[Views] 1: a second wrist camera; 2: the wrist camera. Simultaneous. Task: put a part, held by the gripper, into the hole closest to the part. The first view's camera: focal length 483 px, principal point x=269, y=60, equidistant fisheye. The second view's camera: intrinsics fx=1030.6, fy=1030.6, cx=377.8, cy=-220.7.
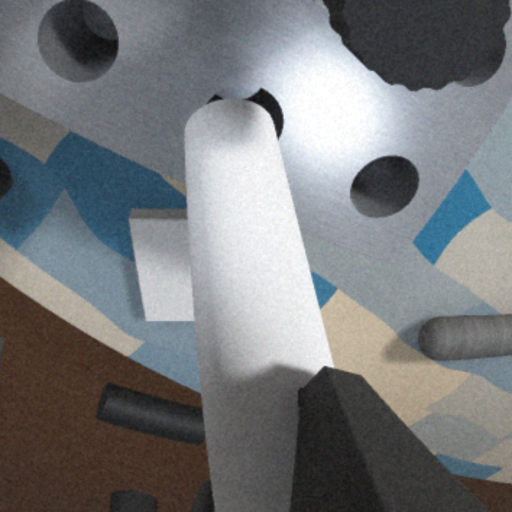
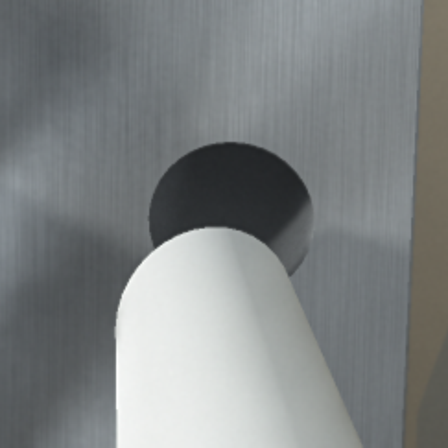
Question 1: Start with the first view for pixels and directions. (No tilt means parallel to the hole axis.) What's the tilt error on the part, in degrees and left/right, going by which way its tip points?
1.6° left
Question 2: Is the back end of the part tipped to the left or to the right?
right
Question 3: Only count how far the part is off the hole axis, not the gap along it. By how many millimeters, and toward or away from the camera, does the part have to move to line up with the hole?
3 mm away from the camera.
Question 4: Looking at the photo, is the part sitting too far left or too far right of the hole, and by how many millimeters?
Too far left, 3 mm
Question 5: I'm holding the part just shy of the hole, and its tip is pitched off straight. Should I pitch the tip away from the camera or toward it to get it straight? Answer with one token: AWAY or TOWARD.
AWAY
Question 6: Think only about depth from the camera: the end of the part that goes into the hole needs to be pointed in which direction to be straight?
Away from the camera
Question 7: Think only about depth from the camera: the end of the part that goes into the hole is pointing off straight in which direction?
Toward the camera
